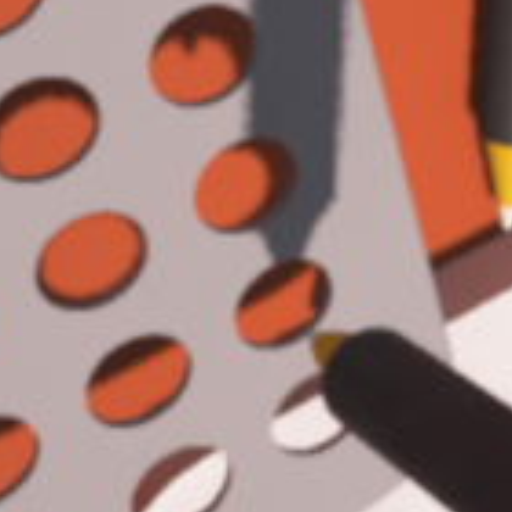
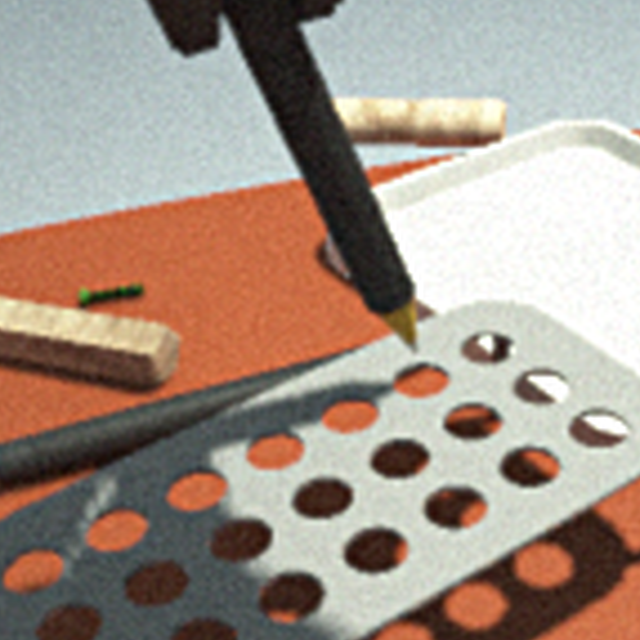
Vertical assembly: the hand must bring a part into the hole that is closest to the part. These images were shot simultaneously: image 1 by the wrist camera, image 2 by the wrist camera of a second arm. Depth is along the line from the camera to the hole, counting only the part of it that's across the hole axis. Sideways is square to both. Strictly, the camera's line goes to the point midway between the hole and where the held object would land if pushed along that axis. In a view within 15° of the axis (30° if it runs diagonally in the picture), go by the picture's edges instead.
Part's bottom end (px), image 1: (311, 335)
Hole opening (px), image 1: (284, 304)
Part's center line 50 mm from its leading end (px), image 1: (495, 468)
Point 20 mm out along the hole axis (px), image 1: (352, 390)
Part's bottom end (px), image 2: (416, 352)
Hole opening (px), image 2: (420, 380)
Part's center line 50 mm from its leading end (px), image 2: (338, 184)
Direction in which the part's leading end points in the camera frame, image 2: [0.29, 0.64, 0.71]
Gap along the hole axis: 8.3 mm
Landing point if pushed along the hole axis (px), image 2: (418, 381)
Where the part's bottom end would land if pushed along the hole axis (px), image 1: (284, 300)
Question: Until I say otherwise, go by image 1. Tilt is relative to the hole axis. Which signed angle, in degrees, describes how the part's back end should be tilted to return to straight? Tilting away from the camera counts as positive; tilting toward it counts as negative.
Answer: +16°
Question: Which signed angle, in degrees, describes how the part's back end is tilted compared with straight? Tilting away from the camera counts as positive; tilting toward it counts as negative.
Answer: -16°
